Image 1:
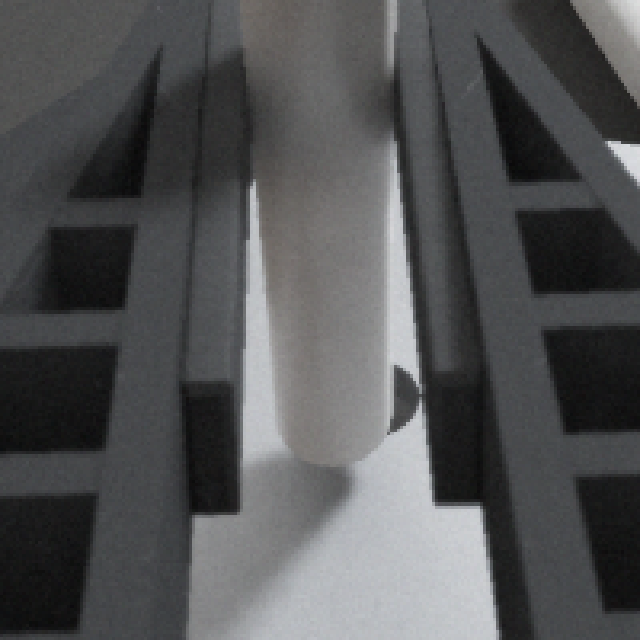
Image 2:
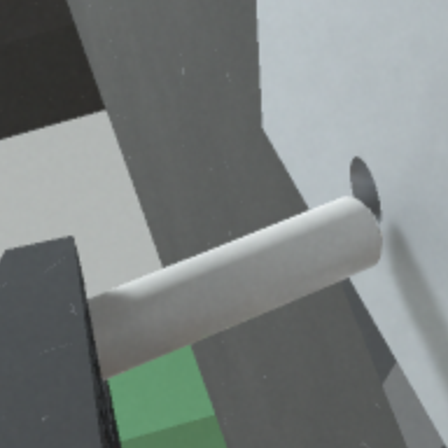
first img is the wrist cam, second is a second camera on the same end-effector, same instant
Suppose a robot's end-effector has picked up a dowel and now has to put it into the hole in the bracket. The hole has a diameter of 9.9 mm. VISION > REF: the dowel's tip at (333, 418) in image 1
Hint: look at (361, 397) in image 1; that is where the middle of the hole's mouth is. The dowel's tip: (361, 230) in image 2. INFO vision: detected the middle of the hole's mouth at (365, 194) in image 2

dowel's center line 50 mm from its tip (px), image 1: (317, 5)
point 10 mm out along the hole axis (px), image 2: (289, 216)
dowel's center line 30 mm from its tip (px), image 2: (149, 317)
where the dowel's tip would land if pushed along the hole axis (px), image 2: (383, 224)
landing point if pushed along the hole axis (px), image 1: (335, 442)
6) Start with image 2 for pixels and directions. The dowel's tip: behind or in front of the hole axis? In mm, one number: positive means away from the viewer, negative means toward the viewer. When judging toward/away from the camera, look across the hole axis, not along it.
-4
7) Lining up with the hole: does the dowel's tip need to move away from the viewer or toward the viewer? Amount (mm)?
away, 4 mm
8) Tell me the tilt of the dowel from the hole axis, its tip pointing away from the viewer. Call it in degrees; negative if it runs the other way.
15
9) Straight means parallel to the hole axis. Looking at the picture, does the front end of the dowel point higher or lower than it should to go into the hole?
higher
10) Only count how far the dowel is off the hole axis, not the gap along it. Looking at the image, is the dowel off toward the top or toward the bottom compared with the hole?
It's off toward the bottom of the image.
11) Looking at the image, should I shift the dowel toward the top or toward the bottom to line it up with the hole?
Shift it toward the top of the image.
